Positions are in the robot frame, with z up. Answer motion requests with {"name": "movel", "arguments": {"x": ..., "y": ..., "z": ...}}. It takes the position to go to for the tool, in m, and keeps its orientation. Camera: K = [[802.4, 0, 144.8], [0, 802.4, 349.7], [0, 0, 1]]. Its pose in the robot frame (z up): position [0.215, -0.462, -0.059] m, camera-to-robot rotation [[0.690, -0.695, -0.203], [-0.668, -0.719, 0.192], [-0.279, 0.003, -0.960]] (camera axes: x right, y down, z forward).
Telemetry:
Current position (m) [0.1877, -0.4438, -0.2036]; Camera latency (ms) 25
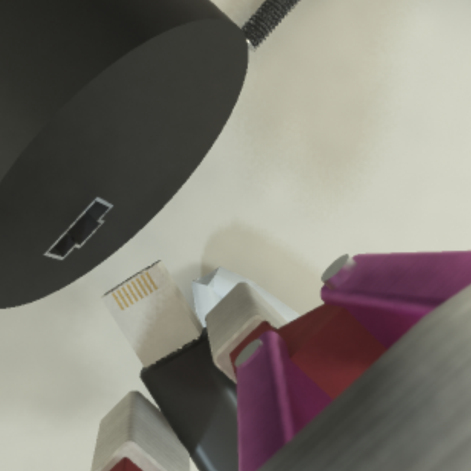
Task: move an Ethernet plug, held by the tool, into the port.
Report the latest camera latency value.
25 ms
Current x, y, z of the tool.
[0.1877, -0.4438, -0.2036]
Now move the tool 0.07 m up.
{"name": "movel", "arguments": {"x": 0.1877, "y": -0.4438, "z": -0.1336}}
